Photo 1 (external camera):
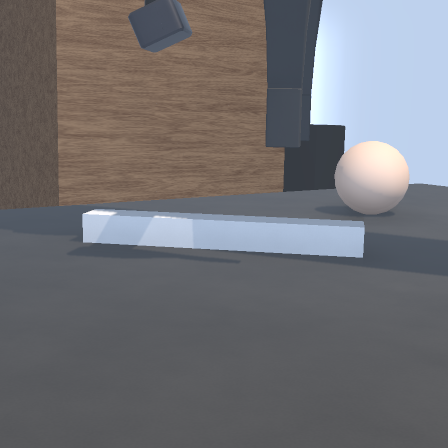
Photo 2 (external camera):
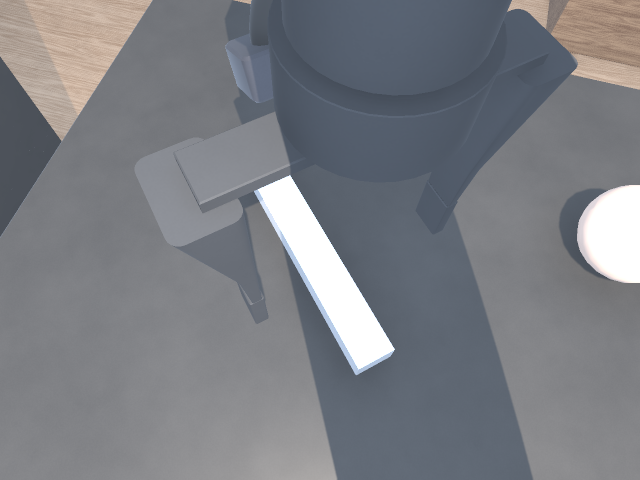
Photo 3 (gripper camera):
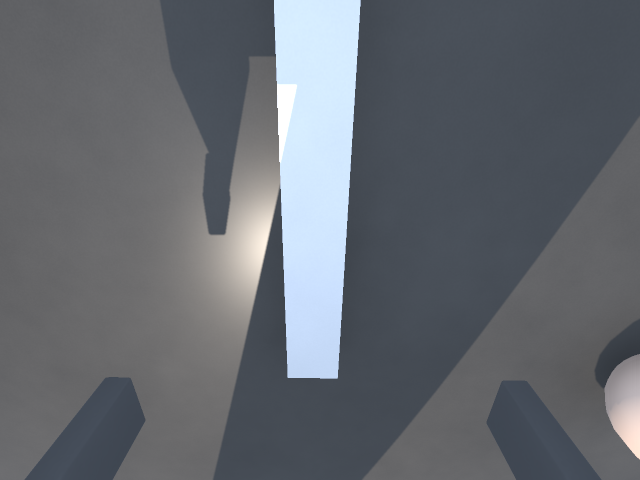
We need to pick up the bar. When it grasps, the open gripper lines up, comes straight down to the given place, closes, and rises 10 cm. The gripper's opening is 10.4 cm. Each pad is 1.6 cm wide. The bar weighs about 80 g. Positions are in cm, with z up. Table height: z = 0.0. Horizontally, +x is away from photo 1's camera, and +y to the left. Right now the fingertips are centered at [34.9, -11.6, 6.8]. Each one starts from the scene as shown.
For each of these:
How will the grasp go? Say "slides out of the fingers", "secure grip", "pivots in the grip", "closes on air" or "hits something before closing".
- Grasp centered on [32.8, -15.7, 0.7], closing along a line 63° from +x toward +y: hits something before closing
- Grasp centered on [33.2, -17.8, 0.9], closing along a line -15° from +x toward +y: closes on air
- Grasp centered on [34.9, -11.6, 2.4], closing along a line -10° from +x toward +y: closes on air
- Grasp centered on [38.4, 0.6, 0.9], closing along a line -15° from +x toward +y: secure grip
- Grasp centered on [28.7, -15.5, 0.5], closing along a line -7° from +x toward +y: hits something before closing
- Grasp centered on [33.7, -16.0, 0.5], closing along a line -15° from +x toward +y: secure grip
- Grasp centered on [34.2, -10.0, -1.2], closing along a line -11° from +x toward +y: hits something before closing
